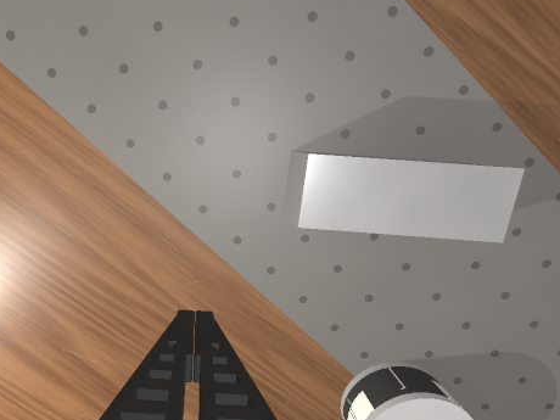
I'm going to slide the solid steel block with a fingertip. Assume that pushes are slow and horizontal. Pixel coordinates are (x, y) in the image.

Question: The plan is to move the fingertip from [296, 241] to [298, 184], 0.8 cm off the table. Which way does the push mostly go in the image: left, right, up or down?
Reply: up

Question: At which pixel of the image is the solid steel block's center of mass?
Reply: [389, 193]

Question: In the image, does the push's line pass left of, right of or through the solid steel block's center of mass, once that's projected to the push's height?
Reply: Left of it

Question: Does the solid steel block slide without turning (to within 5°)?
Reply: No
